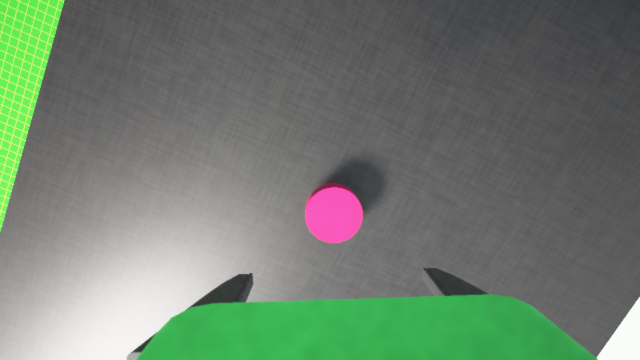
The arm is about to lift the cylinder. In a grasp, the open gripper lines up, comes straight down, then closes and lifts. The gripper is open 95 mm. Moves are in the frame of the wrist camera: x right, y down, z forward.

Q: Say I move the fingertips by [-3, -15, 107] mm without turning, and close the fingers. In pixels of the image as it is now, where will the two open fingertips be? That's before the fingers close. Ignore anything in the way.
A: [277, 222] and [377, 219]

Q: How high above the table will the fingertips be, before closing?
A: 13 mm

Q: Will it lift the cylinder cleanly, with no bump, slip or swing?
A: Yes.
